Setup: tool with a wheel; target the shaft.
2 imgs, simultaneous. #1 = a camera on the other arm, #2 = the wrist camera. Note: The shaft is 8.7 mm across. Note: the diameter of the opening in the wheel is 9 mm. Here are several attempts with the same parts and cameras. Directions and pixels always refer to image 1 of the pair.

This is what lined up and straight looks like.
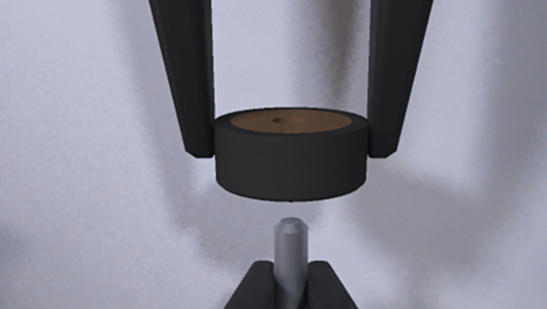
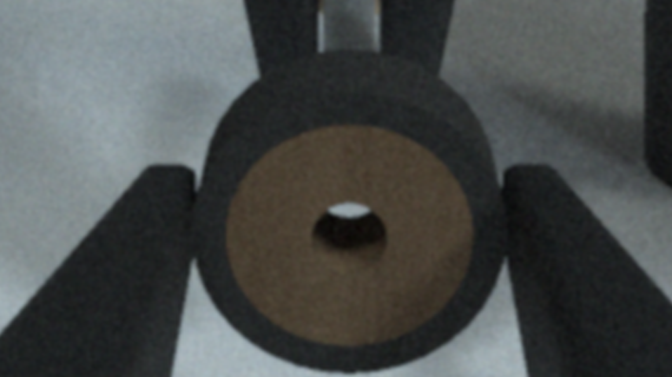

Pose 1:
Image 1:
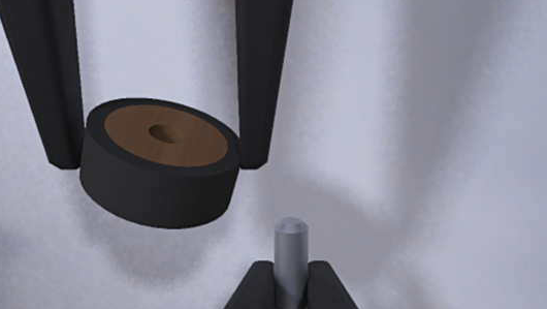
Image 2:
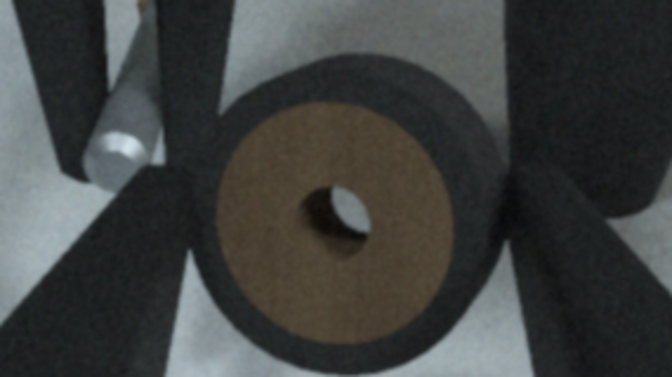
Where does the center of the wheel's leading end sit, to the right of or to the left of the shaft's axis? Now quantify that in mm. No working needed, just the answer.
left, 32.8 mm
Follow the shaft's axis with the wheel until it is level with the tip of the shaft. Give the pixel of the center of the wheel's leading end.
[159, 221]
